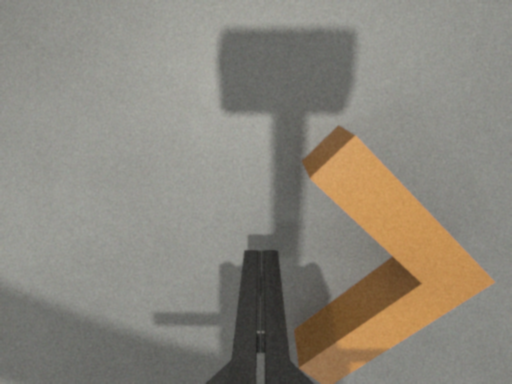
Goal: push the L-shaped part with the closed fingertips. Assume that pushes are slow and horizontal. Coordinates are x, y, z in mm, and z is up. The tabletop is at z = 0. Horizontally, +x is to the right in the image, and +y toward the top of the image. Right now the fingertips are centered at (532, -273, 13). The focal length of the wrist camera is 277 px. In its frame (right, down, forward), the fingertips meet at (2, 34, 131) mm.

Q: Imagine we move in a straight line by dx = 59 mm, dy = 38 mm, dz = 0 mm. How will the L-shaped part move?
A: It slides, and turns clockwise by about 30° (seen from above).

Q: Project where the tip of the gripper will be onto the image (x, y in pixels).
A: (402, 188)

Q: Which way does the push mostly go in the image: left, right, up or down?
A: right

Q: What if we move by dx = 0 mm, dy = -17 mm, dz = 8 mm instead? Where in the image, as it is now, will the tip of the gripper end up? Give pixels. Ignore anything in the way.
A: (260, 303)
